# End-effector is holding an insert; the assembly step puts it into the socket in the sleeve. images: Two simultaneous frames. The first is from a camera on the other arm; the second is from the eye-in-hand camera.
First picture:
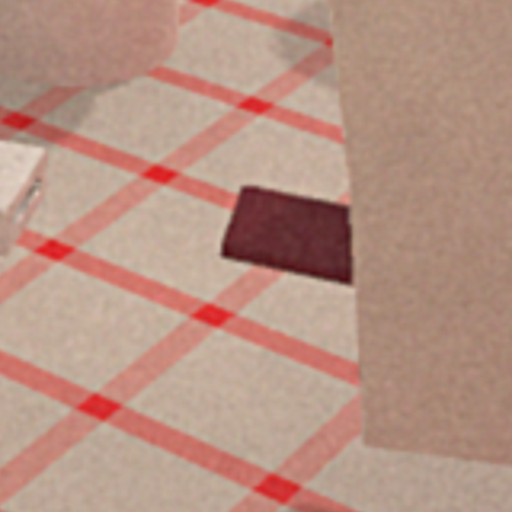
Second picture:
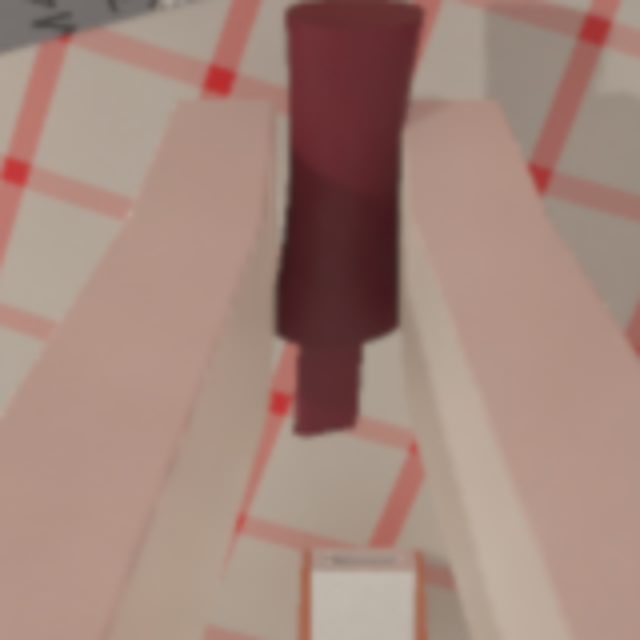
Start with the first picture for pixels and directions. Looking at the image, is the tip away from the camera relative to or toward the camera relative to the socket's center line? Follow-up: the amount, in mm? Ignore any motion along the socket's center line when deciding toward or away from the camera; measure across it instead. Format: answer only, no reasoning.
3.1 mm away
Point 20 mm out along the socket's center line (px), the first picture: [286, 249]
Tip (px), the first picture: [231, 217]
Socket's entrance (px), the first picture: [26, 201]
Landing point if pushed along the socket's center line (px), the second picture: [327, 557]
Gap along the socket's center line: 15.1 mm
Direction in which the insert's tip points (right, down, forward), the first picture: [-0.89, -0.18, 0.41]
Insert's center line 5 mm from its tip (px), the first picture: [296, 231]
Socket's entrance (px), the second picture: [363, 559]
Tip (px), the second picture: [327, 431]

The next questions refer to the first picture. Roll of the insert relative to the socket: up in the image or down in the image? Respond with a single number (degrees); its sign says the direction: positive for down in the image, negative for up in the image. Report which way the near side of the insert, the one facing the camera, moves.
26

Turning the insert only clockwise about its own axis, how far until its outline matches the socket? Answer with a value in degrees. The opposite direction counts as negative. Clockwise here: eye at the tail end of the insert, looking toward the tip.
26
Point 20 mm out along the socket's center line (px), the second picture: [365, 389]
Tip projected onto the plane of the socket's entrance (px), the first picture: [41, 183]

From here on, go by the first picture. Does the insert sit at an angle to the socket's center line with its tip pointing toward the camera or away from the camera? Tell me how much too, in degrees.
3 degrees away

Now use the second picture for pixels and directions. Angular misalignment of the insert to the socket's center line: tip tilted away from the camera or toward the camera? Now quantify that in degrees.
0 degrees
